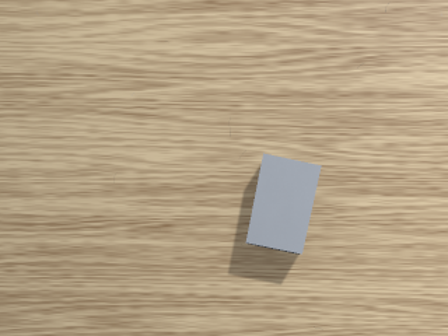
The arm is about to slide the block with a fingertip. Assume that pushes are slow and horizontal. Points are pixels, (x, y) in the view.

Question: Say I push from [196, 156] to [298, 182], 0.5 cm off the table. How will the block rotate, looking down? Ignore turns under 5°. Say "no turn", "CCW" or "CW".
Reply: CW
